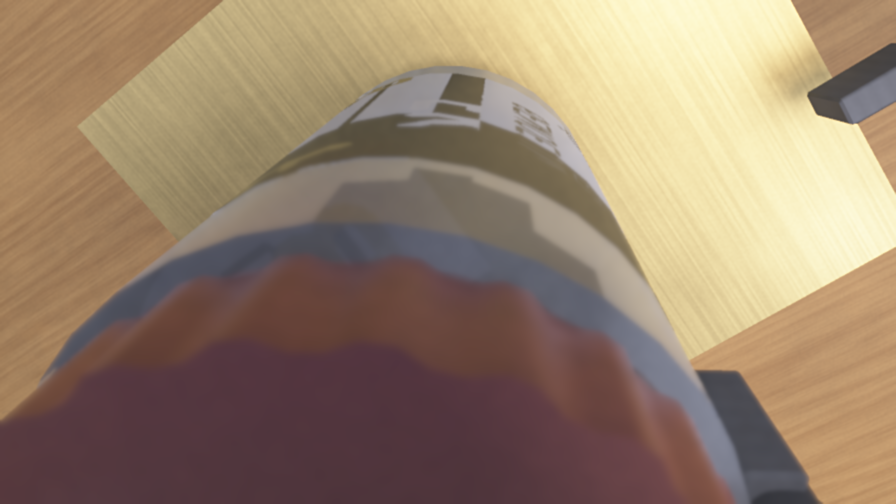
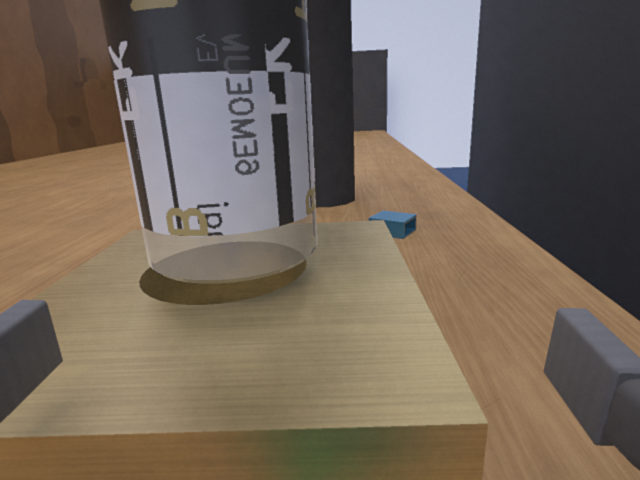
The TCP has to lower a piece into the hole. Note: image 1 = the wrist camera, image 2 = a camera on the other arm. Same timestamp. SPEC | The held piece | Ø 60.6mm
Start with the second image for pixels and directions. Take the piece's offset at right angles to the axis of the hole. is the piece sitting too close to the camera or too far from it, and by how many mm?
too close to the camera, 5.1 mm

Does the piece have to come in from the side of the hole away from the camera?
No

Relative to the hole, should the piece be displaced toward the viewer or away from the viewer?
Away from the viewer

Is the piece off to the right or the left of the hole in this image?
The right

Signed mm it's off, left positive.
-4.4 mm
